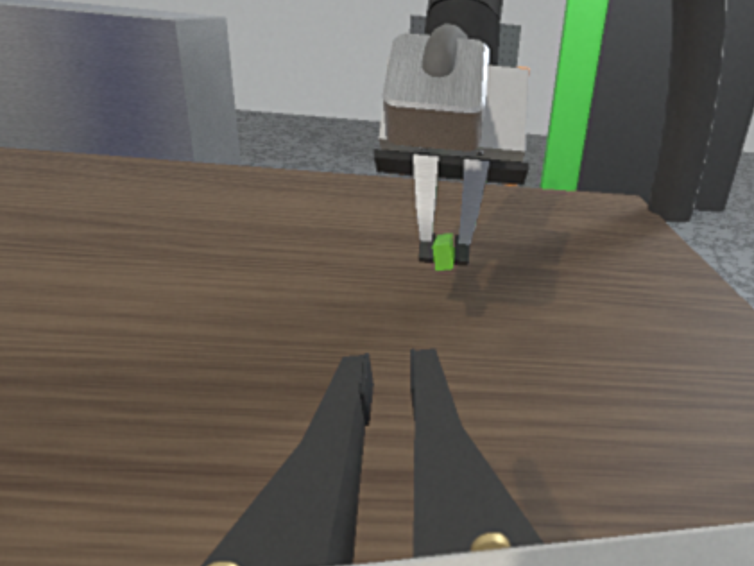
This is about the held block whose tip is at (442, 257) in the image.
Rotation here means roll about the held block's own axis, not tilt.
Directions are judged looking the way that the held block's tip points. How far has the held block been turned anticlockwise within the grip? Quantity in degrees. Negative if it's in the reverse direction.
-11.4
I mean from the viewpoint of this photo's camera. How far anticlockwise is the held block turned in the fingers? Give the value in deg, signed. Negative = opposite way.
11.4
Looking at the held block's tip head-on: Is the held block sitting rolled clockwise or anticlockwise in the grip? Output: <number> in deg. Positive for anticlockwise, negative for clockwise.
11.4
